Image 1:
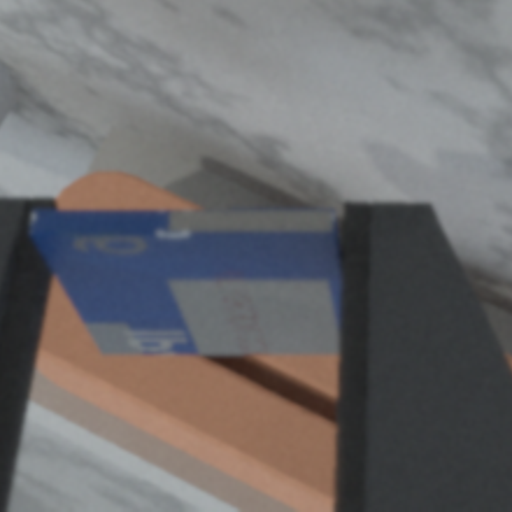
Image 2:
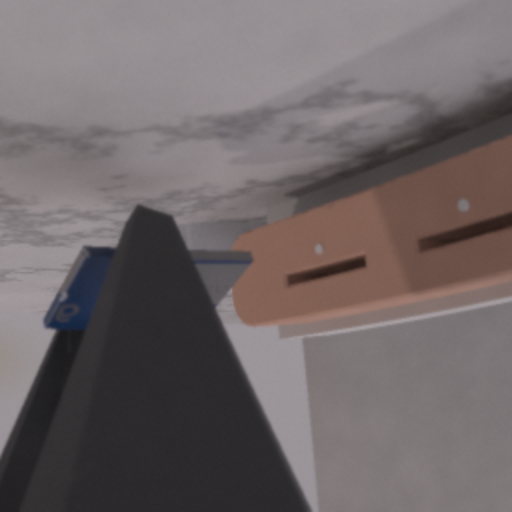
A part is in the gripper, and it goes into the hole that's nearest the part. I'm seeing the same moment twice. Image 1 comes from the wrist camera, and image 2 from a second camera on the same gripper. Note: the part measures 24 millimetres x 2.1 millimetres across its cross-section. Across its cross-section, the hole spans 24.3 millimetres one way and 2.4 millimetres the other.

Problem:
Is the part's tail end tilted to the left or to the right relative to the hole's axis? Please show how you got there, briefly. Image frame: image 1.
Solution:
Leading end at (229, 344)
30 mm back along its center line: (185, 229)
If it were straight, that would be at (202, 248)
The difference has a component of 18.2 px to the left
At about 12.57 px/mm, that's 18.2 / 12.57 = 1.4 mm
Its tail end leans asin(1.4 / 30) = 3° that way, so its leading end points to the right
Answer: left

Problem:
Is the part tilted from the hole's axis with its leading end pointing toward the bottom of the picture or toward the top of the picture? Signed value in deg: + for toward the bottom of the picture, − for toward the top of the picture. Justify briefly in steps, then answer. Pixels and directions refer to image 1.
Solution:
Leading end at (229, 344)
30 mm back along its center line: (185, 229)
If it were straight, that would be at (202, 248)
The difference has a component of 18.5 px toward the top of the picture
At about 12.41 px/mm, that's 18.5 / 12.41 = 1.5 mm
Its tail end leans asin(1.5 / 30) = 3° that way, so its leading end points toward the bottom of the picture
Answer: +3

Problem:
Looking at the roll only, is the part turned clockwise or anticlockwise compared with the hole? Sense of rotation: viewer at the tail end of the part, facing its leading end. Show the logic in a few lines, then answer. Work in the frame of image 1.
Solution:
Across its leading end, its midline runs from (103, 344) to (355, 344)
Matched to the hole, that would run from (120, 291) to (342, 399)
So it's rolled about 25° anticlockwise
Answer: anticlockwise

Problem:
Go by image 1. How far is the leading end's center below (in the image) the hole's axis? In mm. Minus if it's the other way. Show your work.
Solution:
Leading end at (229, 344), hole at (283, 383)
Gap along the axis ≈ 22.1 mm
Pushed straight in, it lands at (243, 397)
Its miss has a component of 13.6 px toward the bottom of the picture
Scale that way ≈ 9.75 px/mm
Offset = 13.6 / 9.75 = 1.4 mm
Answer: +1.4

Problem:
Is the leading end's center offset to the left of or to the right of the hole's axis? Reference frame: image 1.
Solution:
left

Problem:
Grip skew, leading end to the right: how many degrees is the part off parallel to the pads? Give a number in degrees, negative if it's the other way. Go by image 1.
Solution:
+2
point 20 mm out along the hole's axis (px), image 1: (275, 335)
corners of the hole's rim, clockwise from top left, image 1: (188, 323), (392, 424), (382, 446), (177, 344)
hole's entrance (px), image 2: (322, 271)
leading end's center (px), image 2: (224, 291)
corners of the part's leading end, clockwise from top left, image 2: (251, 250), (254, 260), (199, 328), (196, 319)
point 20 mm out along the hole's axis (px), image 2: (241, 272)
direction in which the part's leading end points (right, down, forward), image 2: [0.88, 0.12, 0.45]
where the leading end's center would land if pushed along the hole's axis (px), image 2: (314, 288)
